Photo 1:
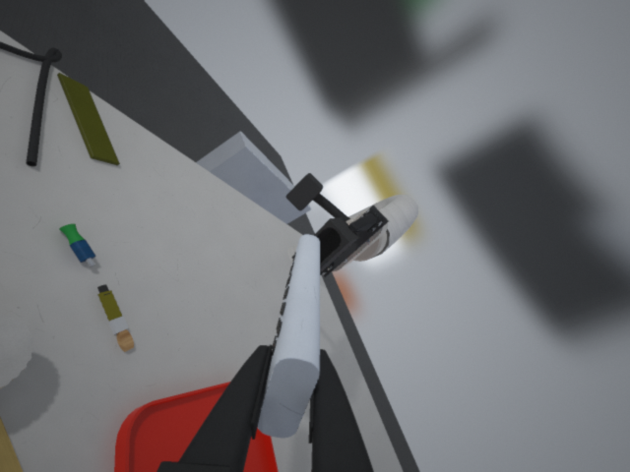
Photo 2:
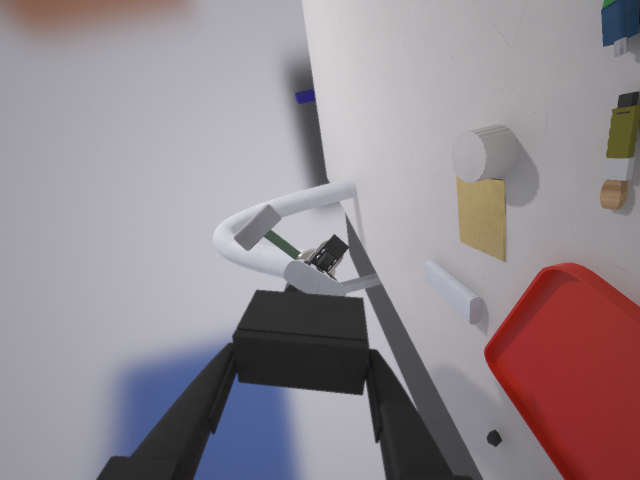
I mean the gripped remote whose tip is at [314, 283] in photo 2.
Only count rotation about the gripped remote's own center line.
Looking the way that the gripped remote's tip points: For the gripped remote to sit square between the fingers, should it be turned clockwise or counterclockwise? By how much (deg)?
Counterclockwise, 12.5°
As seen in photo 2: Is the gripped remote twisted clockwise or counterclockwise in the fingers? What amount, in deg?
Counterclockwise, 12.5°
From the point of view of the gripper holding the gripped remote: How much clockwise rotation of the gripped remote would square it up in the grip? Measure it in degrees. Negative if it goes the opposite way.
-12.5
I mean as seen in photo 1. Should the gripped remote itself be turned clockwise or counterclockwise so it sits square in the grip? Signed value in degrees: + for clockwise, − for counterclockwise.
-12.5
